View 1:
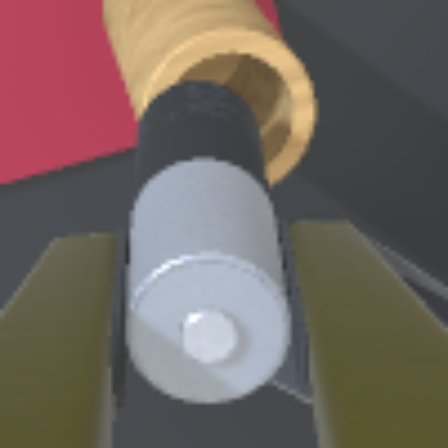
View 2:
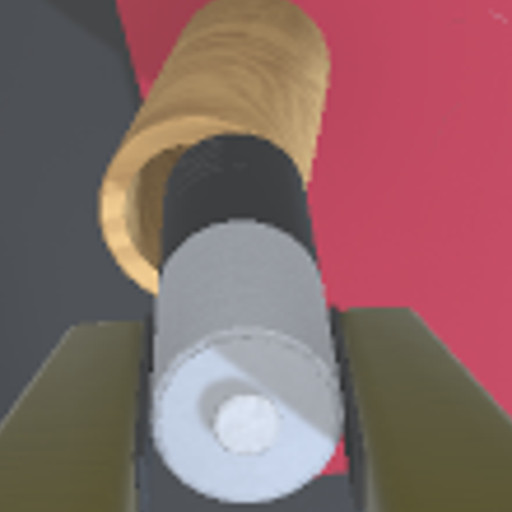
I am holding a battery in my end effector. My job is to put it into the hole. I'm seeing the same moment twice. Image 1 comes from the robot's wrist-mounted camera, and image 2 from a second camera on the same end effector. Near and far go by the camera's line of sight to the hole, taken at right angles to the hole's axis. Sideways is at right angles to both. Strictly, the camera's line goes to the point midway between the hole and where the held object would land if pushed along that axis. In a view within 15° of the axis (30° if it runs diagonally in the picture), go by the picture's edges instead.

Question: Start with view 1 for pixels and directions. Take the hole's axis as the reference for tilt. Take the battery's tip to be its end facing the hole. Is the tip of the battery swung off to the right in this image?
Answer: Yes.
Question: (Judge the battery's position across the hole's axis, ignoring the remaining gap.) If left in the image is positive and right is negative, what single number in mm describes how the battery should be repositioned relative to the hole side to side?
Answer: -4 mm
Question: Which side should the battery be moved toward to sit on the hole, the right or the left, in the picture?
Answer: right
